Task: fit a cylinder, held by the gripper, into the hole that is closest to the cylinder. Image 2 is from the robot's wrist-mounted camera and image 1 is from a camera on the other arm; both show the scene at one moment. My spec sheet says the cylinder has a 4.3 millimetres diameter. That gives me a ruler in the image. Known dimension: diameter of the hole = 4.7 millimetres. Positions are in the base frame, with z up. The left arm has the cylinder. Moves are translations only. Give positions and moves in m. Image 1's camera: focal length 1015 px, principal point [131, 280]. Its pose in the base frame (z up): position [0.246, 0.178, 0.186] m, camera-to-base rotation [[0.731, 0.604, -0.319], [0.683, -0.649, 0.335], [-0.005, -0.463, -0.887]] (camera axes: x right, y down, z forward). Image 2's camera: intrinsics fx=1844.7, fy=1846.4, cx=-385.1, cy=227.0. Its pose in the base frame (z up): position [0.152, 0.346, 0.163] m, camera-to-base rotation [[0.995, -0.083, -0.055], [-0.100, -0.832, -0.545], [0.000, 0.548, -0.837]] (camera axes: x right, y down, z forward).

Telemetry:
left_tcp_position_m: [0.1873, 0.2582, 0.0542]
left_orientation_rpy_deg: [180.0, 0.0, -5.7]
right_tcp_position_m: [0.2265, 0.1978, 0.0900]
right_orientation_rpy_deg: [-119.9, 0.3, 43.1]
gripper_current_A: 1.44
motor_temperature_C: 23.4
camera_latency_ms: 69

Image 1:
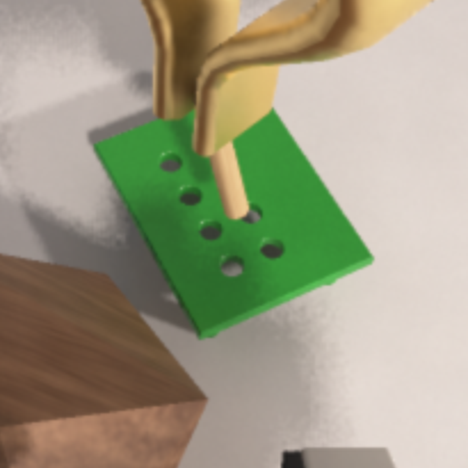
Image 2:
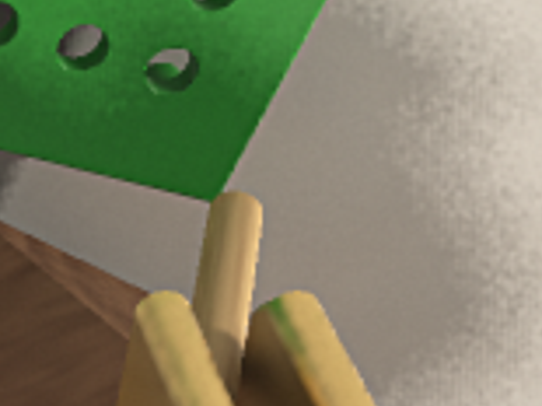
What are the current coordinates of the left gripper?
[0.1873, 0.2582, 0.0542]
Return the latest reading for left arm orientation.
[180.0, 0.0, -5.7]
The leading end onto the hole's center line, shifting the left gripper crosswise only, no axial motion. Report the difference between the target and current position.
[0.0000, 0.0014, 0.0000]
